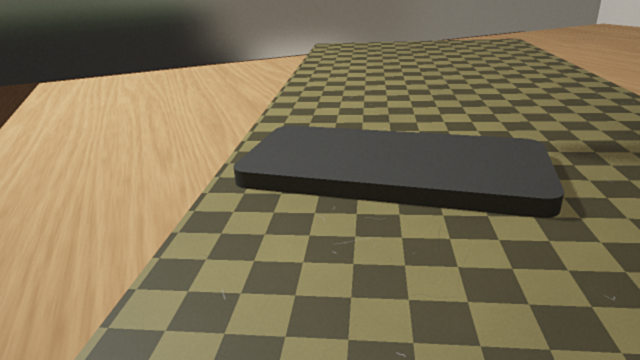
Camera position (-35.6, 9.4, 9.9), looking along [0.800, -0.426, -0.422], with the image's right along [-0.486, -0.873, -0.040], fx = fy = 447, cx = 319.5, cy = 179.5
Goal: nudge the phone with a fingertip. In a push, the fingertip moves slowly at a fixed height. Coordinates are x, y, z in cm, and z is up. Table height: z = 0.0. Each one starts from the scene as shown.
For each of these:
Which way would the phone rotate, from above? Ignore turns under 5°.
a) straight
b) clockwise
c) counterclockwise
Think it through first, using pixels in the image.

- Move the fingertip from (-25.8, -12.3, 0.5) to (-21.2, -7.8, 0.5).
Center of mass: (391, 162)
Path: (629, 178) to (483, 168)
Looking along the push, its line passes 0.1 cm right of the center of mass.
That leaves almost no lever to turn it.
Answer: a

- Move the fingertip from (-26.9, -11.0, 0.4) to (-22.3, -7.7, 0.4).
Center of mass: (391, 162)
Path: (636, 195) to (500, 176)
Looking along the push, its line passes 0.2 cm right of the center of mass.
That leaves almost no lever to turn it.
Answer: a

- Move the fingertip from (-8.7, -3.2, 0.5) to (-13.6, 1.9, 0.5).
Center of mass: (391, 162)
Path: (294, 123) to (251, 162)
Looking along the push, its line passes 7.5 cm right of the center of mass.
Pushing on the right turns it counterclockwise.
Answer: c
